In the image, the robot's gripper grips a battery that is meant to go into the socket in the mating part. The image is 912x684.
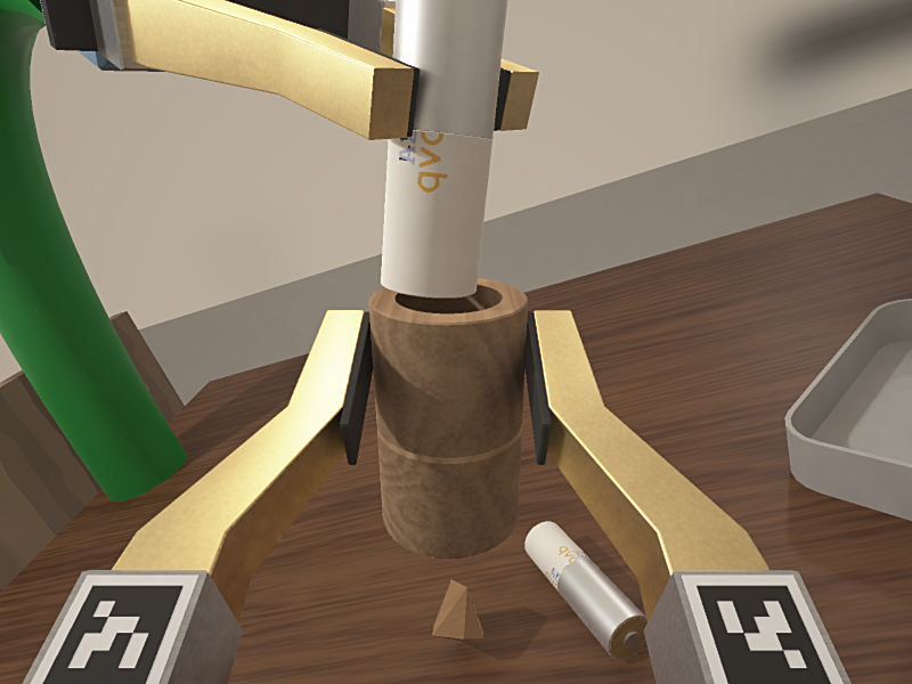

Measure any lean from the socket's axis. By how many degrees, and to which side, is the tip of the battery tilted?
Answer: 6° to the left
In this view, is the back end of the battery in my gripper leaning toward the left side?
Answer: No
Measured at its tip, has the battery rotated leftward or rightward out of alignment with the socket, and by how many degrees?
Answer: Leftward, 6°
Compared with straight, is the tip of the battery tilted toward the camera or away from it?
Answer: The tip is tilted 3° toward the camera.
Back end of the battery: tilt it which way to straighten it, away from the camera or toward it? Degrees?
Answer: Toward the camera, 3°
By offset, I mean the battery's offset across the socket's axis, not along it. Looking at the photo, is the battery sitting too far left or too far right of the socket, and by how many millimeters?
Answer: Too far left, 4.4 mm
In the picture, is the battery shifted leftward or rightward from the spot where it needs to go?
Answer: It's shifted leftward.
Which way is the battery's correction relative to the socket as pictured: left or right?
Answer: Right
